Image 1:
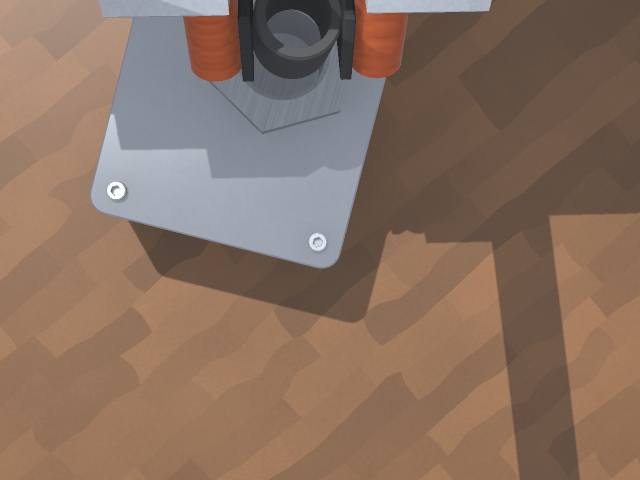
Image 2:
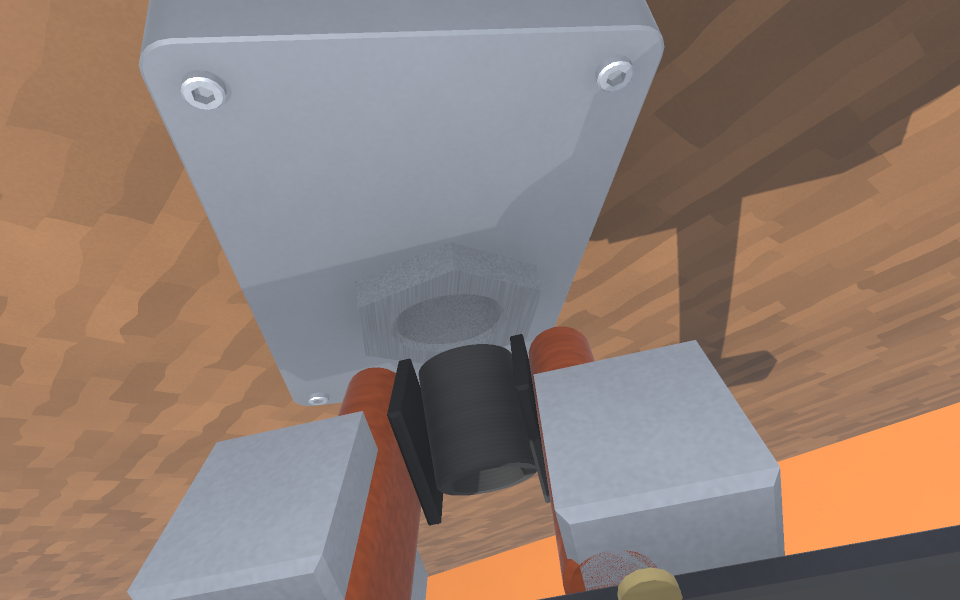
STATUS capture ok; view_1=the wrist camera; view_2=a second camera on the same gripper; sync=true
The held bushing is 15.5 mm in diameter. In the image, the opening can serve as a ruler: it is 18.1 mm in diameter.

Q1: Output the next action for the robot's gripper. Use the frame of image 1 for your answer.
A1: Tilt the held bushing's back end 2 deg to the left, pivoting on its leading end. Move the held bushing 1.6 mm to the left. Then slide it straight in.
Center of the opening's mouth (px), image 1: (282, 51)
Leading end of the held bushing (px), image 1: (291, 39)
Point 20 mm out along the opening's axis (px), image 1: (284, 29)
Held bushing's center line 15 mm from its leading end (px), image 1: (297, 19)
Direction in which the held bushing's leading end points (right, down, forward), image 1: [-0.10, -0.03, 0.99]
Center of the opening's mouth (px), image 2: (449, 324)
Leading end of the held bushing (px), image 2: (465, 367)
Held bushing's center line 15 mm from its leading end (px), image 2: (484, 456)
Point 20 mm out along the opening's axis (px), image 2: (467, 438)
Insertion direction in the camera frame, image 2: [-0.16, -0.86, 0.49]
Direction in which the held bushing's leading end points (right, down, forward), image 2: [-0.20, -0.84, 0.51]
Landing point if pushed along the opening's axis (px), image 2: (458, 321)
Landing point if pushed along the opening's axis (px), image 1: (290, 48)
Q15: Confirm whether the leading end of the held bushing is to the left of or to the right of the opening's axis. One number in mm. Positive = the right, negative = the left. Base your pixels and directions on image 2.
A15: +1.5
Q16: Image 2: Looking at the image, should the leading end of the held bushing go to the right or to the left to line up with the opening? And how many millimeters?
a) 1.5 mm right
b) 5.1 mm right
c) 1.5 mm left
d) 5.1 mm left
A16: c
